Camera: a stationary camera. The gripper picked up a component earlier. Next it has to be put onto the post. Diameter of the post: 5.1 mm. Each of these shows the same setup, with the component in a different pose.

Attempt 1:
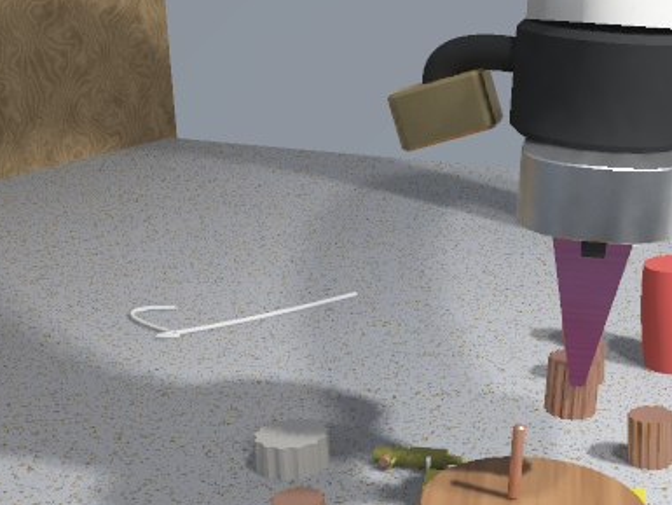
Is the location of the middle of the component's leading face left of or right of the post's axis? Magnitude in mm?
20.0 mm right

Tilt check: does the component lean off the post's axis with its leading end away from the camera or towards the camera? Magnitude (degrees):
0°

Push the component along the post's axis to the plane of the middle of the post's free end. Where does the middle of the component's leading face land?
[569, 410]

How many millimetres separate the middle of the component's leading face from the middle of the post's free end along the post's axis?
0.2 mm

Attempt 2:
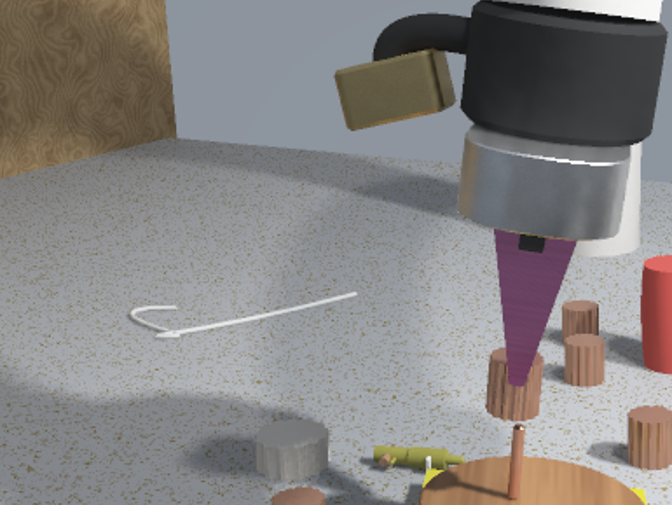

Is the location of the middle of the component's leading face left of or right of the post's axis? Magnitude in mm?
3.4 mm left

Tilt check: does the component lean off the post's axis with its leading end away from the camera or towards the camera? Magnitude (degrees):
2° away

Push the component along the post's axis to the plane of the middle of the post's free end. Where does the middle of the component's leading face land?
[511, 424]

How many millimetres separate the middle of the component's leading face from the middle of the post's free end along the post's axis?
6.1 mm

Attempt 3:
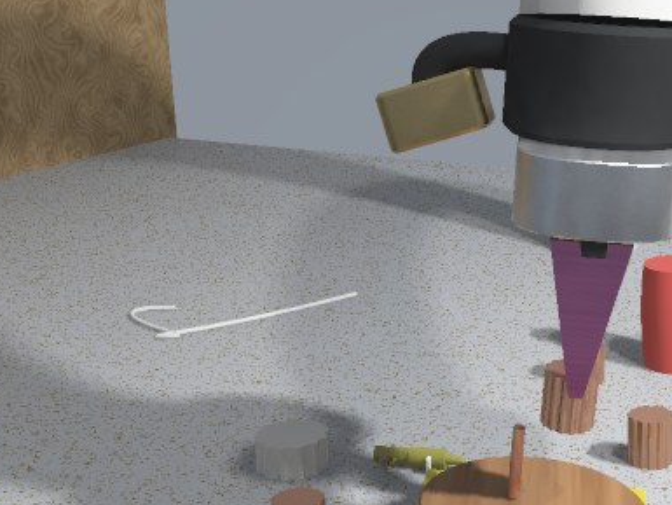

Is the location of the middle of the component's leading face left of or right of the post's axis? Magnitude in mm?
18.9 mm right

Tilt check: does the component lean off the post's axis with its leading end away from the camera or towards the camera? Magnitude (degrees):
3° away

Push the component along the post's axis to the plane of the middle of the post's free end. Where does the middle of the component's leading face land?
[566, 430]

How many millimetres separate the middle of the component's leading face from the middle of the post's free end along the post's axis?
3.3 mm

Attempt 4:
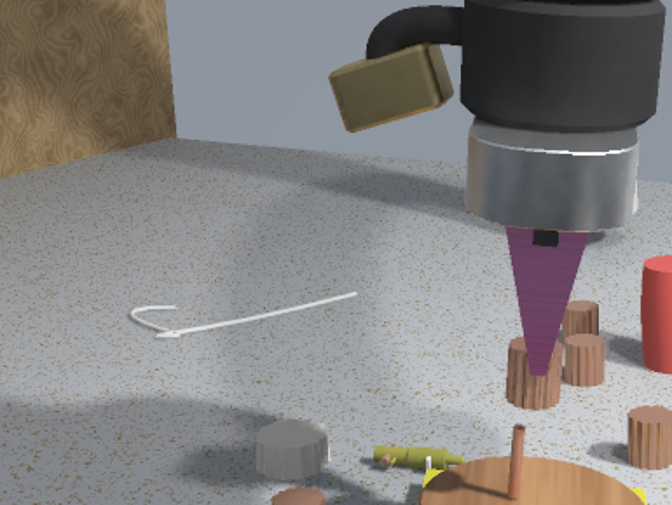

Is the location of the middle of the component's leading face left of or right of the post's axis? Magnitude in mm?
4.3 mm right

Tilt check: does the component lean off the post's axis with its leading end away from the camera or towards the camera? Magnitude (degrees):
3° away

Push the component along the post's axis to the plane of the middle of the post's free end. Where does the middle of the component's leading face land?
[529, 428]

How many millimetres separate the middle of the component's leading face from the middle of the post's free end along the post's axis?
13.0 mm

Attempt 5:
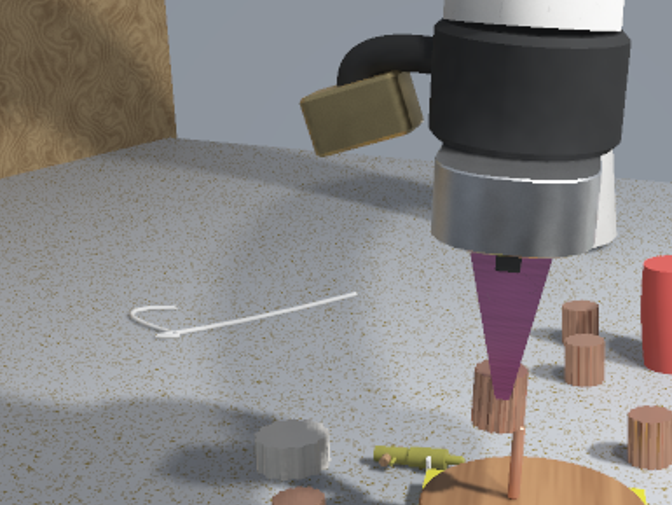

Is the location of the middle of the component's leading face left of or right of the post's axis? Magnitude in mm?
8.9 mm left

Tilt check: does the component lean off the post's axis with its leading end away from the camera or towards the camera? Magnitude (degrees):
2° away

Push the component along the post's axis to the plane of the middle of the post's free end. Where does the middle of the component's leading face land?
[497, 423]

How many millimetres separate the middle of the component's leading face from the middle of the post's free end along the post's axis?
0.4 mm

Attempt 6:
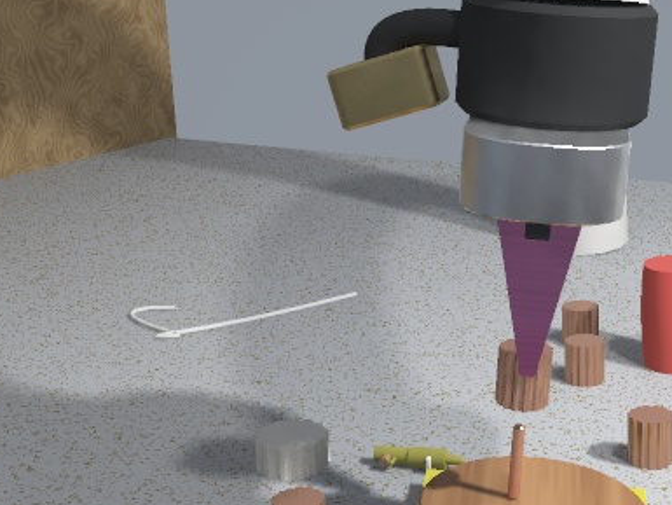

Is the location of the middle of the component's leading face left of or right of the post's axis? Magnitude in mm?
0.0 mm

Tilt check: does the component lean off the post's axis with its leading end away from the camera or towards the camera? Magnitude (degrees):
0°

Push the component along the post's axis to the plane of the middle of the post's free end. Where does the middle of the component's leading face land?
[519, 425]

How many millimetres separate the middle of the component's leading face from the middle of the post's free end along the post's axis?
10.2 mm

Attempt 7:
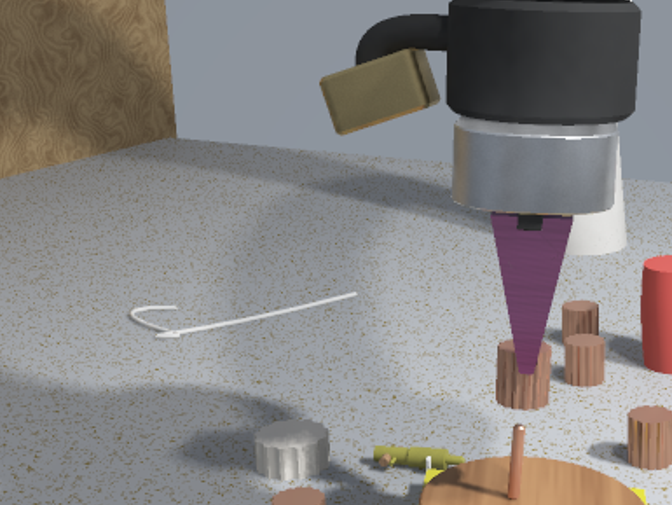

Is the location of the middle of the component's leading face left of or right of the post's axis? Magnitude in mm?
0.2 mm right

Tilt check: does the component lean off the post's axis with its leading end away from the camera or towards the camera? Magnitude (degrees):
2° towards

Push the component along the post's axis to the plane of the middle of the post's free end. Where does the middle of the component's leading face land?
[520, 421]

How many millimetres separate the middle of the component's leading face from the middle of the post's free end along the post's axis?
8.9 mm
